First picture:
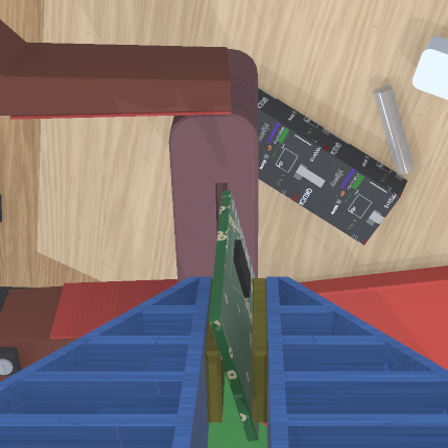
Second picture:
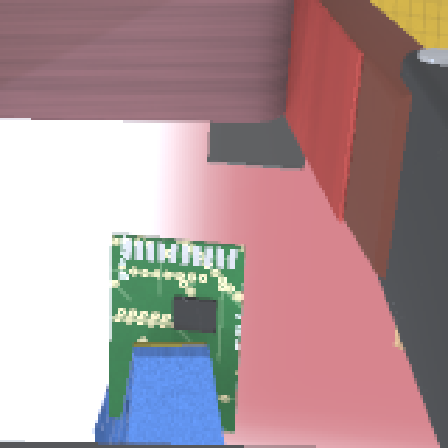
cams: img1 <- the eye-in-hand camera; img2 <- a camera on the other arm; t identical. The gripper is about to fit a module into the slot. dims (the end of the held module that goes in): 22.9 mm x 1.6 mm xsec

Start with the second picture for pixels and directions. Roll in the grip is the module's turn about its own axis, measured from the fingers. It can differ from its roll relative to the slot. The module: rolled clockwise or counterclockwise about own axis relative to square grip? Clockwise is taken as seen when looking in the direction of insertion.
counterclockwise

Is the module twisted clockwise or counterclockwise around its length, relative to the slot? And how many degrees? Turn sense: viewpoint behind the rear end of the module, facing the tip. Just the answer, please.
counterclockwise, 13 degrees

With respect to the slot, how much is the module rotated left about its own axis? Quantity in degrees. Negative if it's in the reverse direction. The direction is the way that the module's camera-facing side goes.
13

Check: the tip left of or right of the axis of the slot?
right

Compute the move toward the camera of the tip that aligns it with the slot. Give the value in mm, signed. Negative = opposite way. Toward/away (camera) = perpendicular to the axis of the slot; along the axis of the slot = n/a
6

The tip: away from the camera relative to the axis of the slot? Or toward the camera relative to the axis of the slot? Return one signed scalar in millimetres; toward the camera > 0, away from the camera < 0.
-6

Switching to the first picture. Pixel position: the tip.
[241, 244]

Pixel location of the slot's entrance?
[222, 230]

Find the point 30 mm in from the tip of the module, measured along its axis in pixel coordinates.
[236, 354]

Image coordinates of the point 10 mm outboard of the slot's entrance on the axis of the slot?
[220, 255]

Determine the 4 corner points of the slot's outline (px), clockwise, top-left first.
[215, 182], [227, 182], [229, 274], [218, 274]

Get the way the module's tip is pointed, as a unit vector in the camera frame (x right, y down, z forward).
[0.01, -0.48, 0.88]

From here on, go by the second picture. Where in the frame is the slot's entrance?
[105, 101]

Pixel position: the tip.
[177, 240]

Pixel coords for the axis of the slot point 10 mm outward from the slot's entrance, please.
[103, 160]

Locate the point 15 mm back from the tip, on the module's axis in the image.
[175, 318]

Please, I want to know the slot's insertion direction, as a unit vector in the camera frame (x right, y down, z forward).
[0.01, -0.95, -0.32]

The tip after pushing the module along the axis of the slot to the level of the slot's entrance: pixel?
[185, 94]

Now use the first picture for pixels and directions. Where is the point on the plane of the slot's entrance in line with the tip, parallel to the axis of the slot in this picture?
[243, 177]
